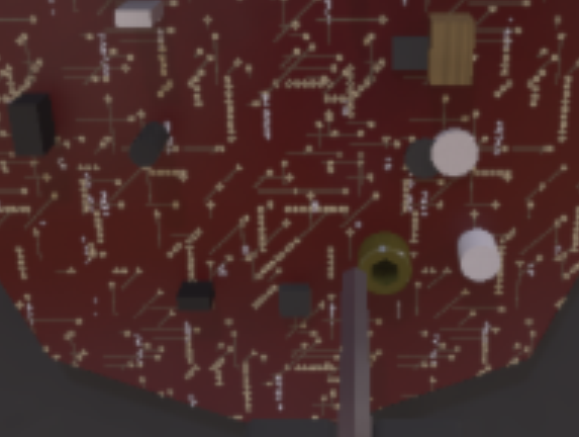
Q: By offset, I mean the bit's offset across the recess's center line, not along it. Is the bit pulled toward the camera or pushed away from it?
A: pulled
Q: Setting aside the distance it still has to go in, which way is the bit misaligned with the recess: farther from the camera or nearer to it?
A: Nearer
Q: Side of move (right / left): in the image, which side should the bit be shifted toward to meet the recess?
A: Right
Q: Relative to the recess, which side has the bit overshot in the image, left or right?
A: Left
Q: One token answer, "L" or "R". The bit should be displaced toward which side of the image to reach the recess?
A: R
